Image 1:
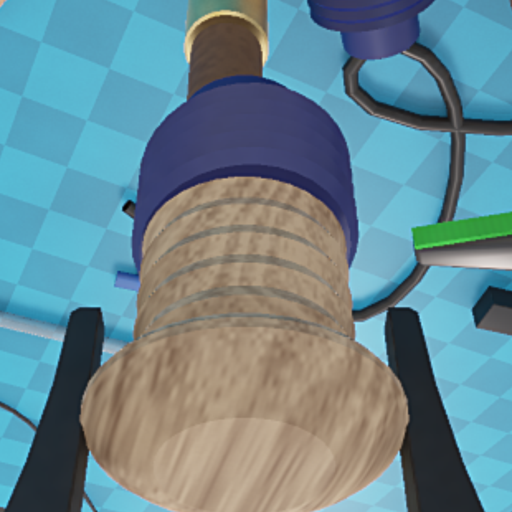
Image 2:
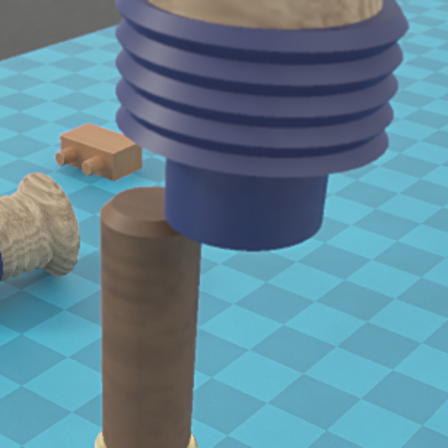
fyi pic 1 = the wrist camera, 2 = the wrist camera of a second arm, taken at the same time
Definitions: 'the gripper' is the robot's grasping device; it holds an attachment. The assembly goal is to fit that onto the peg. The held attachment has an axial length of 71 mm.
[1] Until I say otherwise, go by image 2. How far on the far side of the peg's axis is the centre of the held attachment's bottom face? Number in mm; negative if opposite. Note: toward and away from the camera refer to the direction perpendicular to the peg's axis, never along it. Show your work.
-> Image 2: leading end at (243, 215), peg at (152, 203)
Image 1: leading end at (244, 131), peg at (223, 189)
Let g be the gap along the axis, d the offset away from image 2's camera, and s the offset to the right in image 2
s ≈ 14.2 mm
In image 2 it looks -1.4 mm out along the axis: 0.91 g + 0.42 d - 0.02 s = -1.4
In image 1 it looks 3.6 mm across the axis (right is positive): -0.98 d - 0.2 s = 3.6
Solving: g = 1.8 mm, d = -6.6 mm
So: -6.6
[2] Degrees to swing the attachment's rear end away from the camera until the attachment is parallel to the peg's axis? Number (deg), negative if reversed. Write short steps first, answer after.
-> If it were straight, the attachment would be seen about 65° from end-on
It's seen about 65° from end-on
Its rear end leans 65 - 65 = 0°
So: 0
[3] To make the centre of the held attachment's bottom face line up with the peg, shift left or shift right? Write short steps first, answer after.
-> Leading end at (243, 215), peg at (152, 203)
Gap along the axis ≈ 1.8 mm
Pushed straight on, it lands at (242, 226)
Its miss has a component of 91.1 px right
Scale that way ≈ 6.4 px/mm
Offset = 91.1 / 6.4 = 14.2 mm
So: left
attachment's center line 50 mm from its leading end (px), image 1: (244, 345)
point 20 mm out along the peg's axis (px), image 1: (221, 262)
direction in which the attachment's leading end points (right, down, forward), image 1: [0.00, -0.74, 0.67]
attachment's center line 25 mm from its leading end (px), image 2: (257, 46)
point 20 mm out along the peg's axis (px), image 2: (155, 75)
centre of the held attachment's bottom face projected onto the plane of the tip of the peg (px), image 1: (244, 125)
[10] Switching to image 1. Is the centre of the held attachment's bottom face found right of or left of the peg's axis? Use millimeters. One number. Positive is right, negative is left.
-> 3.9
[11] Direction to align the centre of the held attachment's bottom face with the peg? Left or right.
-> left
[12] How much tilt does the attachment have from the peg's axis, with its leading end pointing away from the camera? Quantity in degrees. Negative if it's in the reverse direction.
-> 0
